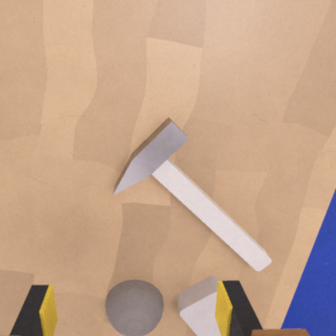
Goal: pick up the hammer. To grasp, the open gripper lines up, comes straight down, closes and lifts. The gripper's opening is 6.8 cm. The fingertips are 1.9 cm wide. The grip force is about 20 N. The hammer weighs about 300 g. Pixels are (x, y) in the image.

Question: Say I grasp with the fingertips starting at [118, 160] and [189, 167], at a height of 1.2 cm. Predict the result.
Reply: It's held firmly, and lifts cleanly.
